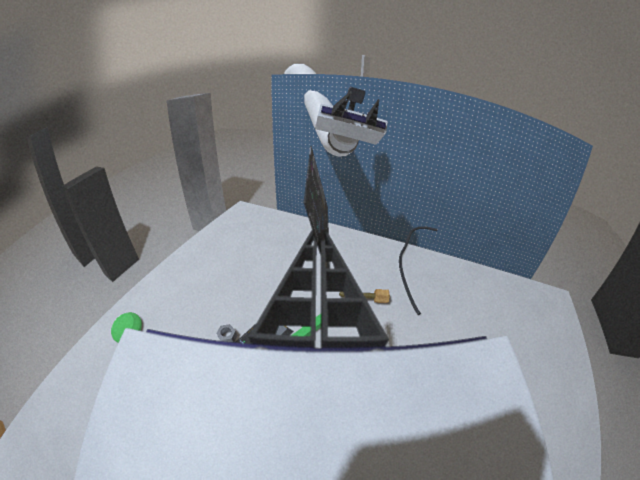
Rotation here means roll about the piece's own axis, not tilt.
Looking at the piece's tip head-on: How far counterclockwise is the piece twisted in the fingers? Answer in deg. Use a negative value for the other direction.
-15.5
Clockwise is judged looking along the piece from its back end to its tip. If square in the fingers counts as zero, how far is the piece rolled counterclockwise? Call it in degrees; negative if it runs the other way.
15.5
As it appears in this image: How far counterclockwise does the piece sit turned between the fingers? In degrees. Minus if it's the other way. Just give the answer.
15.5
